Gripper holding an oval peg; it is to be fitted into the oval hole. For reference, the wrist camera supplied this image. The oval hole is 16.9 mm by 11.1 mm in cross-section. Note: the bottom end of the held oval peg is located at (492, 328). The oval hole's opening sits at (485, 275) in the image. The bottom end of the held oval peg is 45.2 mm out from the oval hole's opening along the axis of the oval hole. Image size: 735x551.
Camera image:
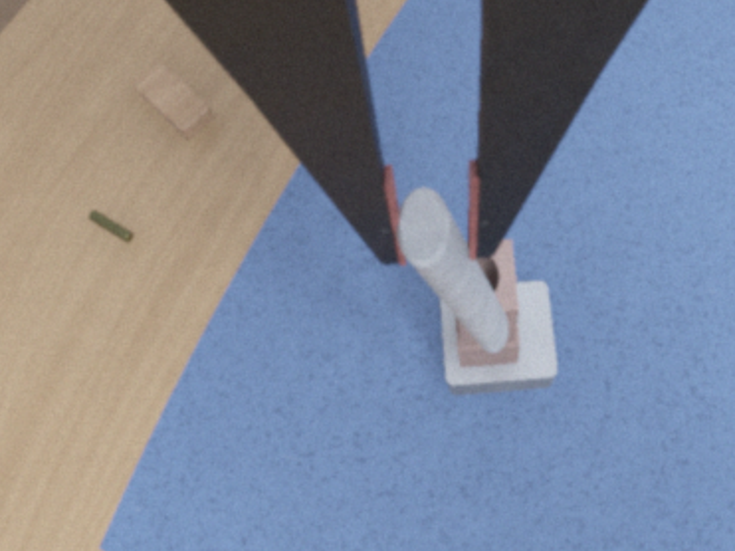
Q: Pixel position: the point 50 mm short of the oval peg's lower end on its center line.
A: (459, 279)
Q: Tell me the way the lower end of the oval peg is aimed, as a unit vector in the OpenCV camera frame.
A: [0.19, 0.23, 0.95]
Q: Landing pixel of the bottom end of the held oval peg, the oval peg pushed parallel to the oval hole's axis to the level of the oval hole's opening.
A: (491, 367)
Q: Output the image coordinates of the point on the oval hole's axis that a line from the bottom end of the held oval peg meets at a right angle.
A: (483, 220)
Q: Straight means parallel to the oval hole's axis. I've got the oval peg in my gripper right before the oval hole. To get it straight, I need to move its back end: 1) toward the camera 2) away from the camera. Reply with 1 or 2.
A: 2
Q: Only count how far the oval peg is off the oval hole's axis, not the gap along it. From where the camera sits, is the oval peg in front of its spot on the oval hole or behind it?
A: in front
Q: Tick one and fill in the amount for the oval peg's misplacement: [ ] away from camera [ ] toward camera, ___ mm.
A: Toward camera, 35.9 mm
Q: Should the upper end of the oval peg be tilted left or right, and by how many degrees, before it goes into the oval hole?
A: Right, 9 degrees
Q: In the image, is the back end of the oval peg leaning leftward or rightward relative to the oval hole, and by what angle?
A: Leftward, 9°
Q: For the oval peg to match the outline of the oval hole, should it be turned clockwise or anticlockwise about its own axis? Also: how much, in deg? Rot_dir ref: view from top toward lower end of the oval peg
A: 0 degrees
